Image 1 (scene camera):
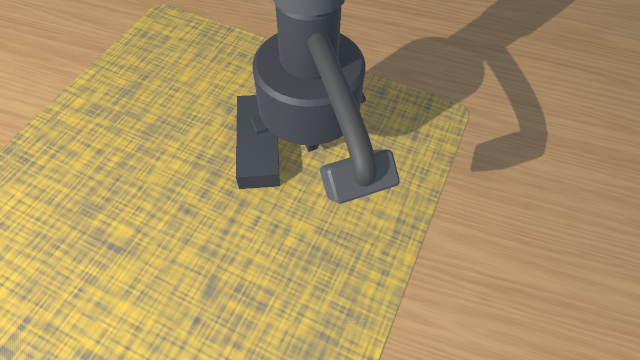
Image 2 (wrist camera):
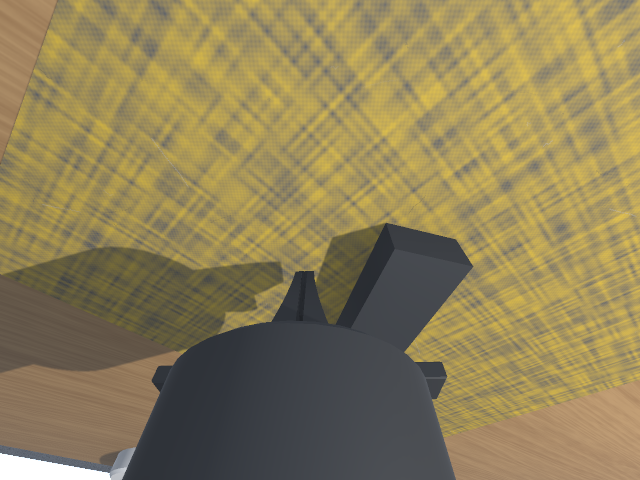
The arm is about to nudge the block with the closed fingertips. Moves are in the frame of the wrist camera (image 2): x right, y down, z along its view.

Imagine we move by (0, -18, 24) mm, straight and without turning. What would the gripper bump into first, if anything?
The table

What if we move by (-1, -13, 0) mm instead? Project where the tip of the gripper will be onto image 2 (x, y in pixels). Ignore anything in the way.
(302, 255)
